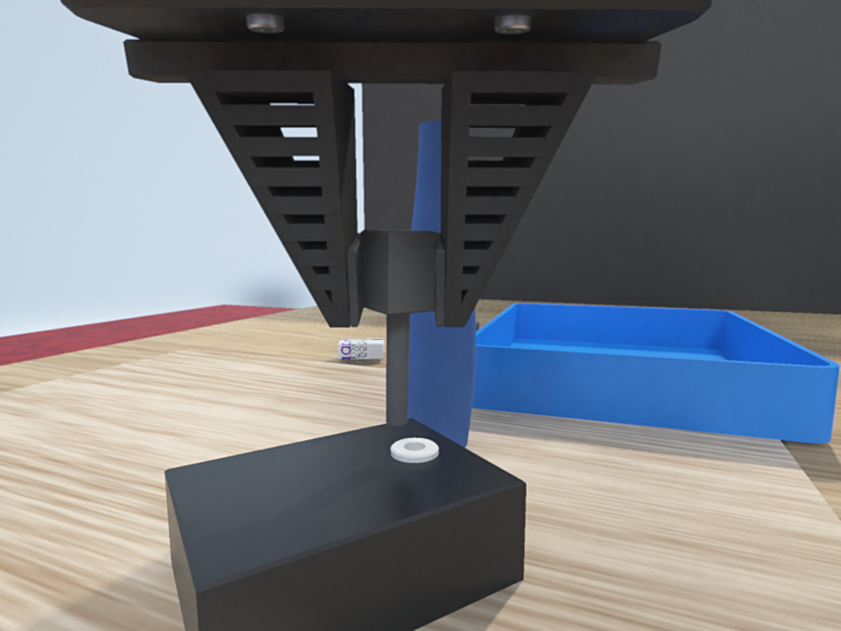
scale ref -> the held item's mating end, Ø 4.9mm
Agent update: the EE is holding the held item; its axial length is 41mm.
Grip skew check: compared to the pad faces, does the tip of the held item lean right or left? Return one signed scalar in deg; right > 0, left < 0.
-1
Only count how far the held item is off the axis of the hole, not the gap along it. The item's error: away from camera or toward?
Toward the camera.
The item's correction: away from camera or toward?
Away from the camera.
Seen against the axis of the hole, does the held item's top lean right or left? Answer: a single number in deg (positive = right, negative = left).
1
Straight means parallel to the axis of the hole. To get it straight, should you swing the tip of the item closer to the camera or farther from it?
closer
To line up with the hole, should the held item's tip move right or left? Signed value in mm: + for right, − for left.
3.9
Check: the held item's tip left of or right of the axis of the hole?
left
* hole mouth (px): (414, 446)
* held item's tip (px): (396, 421)
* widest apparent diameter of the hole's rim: 22 px
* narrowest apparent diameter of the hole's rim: 9 px
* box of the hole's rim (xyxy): [403, 441, 425, 450]
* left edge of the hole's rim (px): (403, 446)
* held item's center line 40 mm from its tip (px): (398, 236)
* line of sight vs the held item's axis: 68°
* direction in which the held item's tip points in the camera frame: [-0.02, 0.98, 0.18]
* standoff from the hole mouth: 6.8 mm
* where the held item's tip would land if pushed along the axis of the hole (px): (397, 451)
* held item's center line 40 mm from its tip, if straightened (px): (395, 236)
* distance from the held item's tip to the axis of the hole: 4.7 mm
